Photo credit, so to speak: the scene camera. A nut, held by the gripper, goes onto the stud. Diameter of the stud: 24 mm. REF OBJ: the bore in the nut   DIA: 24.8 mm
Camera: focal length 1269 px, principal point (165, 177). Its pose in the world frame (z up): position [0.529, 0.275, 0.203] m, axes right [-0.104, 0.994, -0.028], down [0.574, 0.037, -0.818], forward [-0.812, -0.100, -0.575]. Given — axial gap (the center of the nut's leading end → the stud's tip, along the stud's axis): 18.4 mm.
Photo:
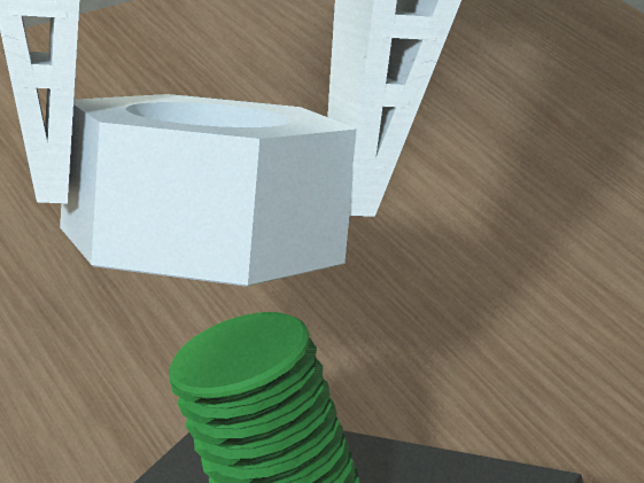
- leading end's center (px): (198, 246)
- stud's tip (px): (236, 348)
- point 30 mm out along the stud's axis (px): (174, 178)
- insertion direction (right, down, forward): [0.33, 0.89, 0.32]
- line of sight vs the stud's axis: 63 degrees
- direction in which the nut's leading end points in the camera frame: [-0.07, 0.98, 0.18]
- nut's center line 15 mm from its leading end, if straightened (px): (166, 158)
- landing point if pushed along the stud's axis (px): (236, 349)
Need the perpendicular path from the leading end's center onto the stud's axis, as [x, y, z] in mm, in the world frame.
[-0.4, 0.1, -0.1]
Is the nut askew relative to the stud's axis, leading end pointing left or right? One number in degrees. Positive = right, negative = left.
-24
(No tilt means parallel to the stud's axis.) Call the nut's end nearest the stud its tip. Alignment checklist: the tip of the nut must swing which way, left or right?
right
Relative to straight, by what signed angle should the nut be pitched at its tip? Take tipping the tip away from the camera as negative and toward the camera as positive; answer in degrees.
-7°
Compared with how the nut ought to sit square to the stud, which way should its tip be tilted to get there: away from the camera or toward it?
Away from the camera
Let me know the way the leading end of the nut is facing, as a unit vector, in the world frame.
[0.42, -0.05, -0.91]
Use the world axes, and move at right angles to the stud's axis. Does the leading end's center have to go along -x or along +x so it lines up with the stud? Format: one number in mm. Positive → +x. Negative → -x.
-0.4
